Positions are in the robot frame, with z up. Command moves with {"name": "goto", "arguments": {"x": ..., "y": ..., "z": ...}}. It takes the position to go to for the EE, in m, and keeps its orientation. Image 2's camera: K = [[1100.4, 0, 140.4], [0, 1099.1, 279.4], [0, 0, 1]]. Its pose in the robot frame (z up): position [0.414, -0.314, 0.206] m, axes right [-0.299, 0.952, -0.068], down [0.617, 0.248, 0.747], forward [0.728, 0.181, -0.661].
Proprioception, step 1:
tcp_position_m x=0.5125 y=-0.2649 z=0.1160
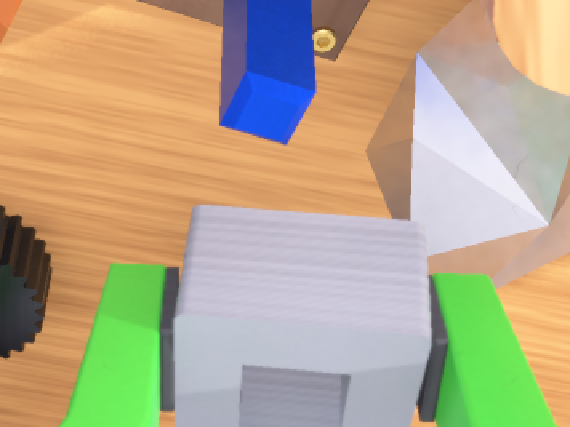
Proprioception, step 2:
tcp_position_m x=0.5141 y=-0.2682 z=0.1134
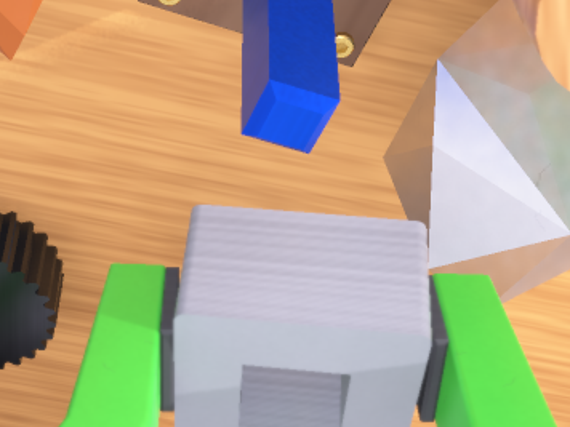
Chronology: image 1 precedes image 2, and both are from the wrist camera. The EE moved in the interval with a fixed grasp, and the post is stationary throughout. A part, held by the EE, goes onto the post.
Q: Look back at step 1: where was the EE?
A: x=0.5125 y=-0.2649 z=0.1160
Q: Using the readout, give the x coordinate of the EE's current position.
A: 0.5141
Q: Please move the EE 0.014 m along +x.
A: {"name": "goto", "arguments": {"x": 0.5281, "y": -0.2682, "z": 0.1134}}
